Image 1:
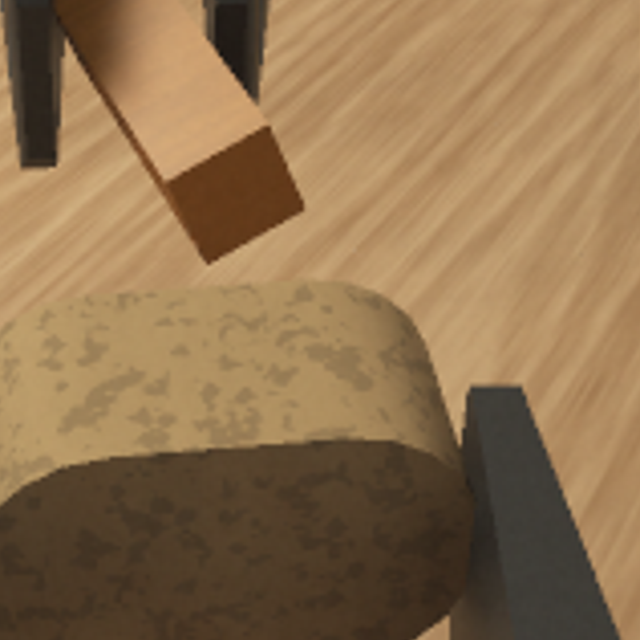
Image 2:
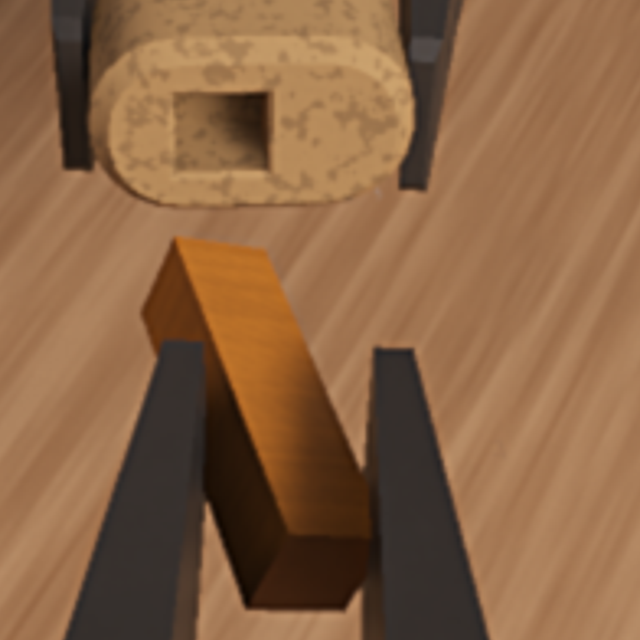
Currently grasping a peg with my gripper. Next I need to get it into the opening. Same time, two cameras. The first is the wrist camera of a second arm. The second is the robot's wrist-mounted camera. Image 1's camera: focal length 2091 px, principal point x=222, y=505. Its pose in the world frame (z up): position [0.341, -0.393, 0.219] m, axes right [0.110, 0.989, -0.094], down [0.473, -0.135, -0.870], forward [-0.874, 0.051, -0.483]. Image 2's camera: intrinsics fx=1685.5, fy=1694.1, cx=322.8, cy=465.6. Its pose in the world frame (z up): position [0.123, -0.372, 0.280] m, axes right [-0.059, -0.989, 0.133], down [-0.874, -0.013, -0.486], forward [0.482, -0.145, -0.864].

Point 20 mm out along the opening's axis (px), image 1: x=200, y=199
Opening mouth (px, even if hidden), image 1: x=240, y=383
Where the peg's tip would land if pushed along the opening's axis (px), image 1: x=280, y=380
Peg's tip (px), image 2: x=202, y=280

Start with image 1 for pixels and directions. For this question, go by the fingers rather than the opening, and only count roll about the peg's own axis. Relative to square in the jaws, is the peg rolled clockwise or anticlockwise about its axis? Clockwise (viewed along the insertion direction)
Clockwise
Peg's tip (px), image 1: x=237, y=196

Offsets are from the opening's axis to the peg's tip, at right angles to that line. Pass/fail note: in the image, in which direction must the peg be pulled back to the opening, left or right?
Left

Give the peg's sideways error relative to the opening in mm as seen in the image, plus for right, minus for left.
+2.5 mm
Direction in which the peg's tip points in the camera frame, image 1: [0.34, 0.61, -0.71]
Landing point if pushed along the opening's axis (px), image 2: x=192, y=136

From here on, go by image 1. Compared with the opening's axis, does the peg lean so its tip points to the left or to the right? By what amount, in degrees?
Right, 13 degrees

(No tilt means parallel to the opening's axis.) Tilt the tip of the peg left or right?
Left

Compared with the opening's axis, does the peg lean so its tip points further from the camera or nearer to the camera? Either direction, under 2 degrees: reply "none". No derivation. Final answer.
none
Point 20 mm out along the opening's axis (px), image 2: x=233, y=279
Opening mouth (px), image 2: x=221, y=136
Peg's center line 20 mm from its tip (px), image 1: x=146, y=62

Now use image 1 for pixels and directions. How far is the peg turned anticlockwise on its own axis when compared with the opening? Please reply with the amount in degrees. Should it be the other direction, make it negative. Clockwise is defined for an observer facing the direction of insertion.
-22

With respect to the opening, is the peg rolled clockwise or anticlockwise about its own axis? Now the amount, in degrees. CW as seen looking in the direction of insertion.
Clockwise, 22 degrees
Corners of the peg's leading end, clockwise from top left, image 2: x=174, y=235, x=264, y=248, x=228, y=322, x=139, y=312
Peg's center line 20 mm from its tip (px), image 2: x=271, y=457
